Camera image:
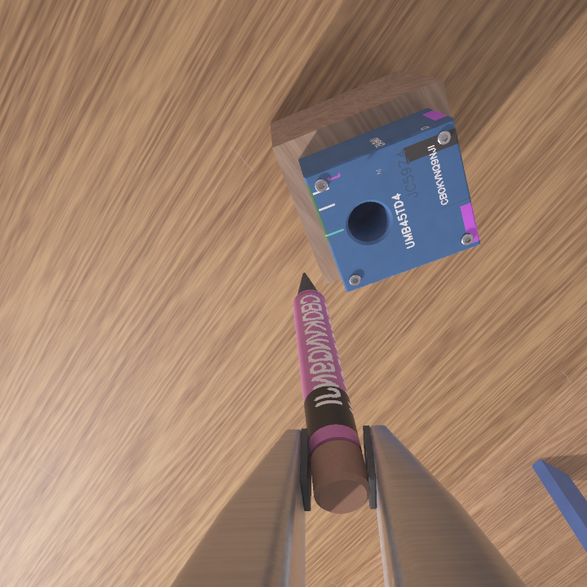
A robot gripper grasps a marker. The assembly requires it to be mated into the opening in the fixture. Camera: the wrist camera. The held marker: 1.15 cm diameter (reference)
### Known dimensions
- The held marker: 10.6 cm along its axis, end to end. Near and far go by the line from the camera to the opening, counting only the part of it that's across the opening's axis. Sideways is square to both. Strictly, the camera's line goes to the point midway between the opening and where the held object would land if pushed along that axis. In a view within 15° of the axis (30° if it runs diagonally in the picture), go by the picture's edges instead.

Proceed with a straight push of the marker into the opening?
Not yet. Move the marker 31.7 mm right. Then guide it straight in.

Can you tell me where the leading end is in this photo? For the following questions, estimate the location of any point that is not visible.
(304, 273)

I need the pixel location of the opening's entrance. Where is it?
(369, 222)

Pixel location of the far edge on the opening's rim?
(375, 241)

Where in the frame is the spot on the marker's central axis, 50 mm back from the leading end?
(316, 342)

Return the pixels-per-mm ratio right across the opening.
2.4

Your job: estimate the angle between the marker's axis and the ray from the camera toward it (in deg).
25°

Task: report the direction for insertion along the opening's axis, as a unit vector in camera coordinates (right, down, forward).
[-0.05, -0.45, 0.89]

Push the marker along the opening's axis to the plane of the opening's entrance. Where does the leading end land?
(300, 252)

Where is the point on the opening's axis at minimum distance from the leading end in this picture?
(380, 242)
